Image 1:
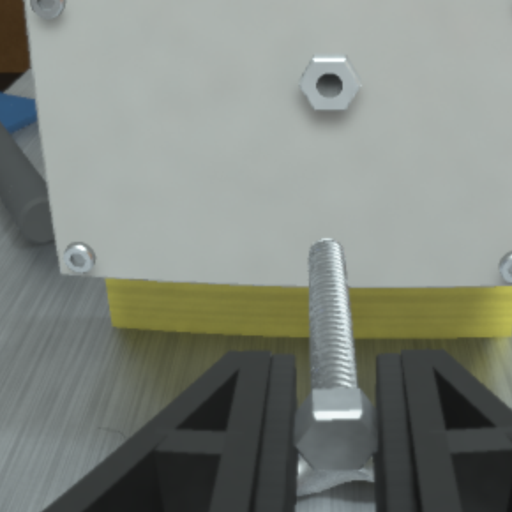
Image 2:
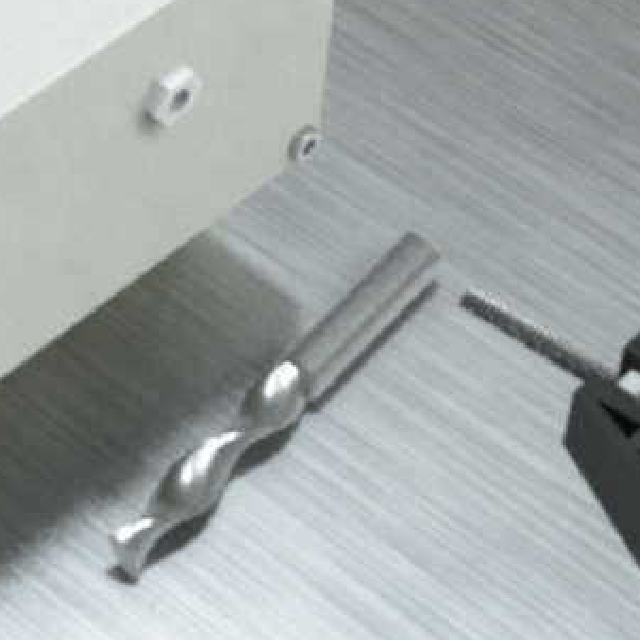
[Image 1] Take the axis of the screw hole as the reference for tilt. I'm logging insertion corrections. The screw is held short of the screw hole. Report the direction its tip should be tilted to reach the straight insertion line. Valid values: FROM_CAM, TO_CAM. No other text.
TO_CAM
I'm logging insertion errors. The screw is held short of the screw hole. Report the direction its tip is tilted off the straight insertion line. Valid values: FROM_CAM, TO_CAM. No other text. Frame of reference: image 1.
FROM_CAM
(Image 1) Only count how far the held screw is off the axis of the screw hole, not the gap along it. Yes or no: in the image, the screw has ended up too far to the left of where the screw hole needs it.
No
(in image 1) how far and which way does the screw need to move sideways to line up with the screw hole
2.2 mm left
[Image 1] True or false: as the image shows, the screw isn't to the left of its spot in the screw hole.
True
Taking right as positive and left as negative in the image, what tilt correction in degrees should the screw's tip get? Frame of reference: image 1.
4°
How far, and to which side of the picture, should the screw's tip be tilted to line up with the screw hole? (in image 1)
4° to the right
